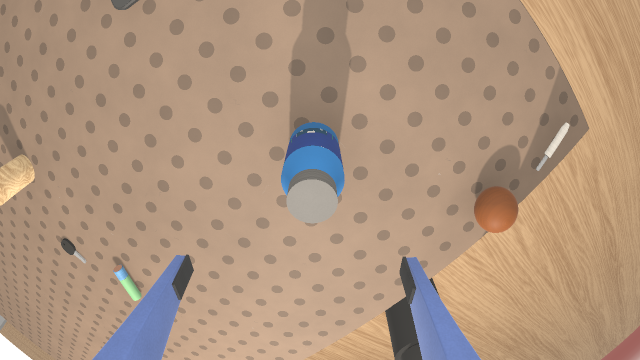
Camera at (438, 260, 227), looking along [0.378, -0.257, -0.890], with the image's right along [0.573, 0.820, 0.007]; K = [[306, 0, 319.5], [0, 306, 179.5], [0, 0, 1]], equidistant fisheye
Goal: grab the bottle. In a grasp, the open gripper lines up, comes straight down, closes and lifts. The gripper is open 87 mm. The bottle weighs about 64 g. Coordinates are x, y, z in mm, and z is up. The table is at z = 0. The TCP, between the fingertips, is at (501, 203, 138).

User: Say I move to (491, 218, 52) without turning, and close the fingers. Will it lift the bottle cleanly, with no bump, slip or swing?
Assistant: No

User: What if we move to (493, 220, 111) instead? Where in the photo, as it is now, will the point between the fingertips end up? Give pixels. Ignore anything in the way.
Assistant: (316, 197)

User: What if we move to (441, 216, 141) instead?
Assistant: (207, 134)
